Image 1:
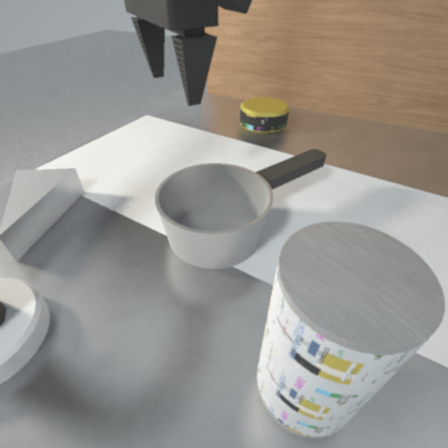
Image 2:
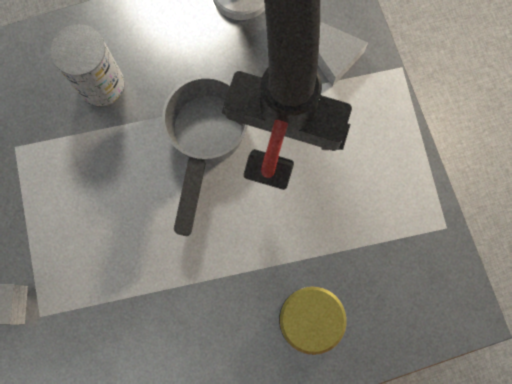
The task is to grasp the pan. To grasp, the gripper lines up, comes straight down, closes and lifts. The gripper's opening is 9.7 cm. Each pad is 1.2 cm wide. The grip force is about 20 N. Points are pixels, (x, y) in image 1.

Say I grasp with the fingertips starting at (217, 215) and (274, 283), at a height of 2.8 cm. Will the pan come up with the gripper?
Yes
